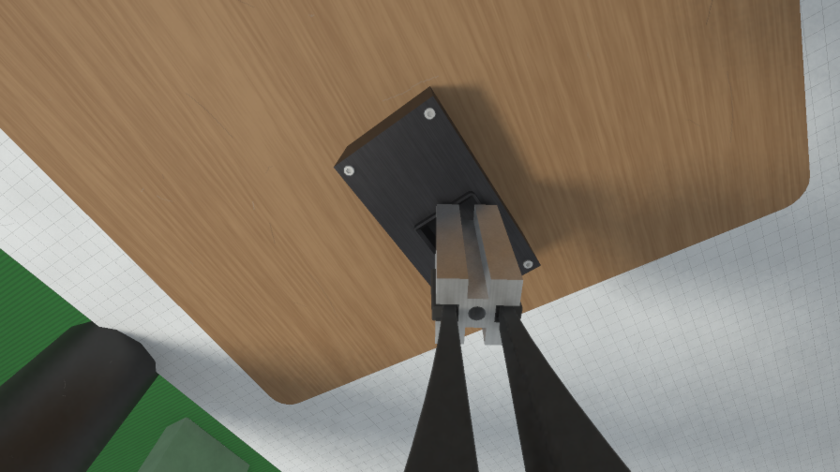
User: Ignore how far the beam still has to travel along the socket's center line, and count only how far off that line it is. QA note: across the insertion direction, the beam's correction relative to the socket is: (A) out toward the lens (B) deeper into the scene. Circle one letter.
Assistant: B

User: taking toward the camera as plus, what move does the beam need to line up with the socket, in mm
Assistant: -3.4 mm

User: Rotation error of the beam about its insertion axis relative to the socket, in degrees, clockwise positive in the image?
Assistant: +34

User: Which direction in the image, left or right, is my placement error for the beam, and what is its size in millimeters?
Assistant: Right, 2.9 mm

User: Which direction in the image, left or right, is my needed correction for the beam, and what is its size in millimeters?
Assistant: Left, 2.9 mm

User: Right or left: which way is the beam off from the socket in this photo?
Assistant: It's off to the right.

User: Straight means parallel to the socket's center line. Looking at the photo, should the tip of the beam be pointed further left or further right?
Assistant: It should be pointed further left.

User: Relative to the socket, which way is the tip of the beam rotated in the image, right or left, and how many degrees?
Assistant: Right, 3 degrees
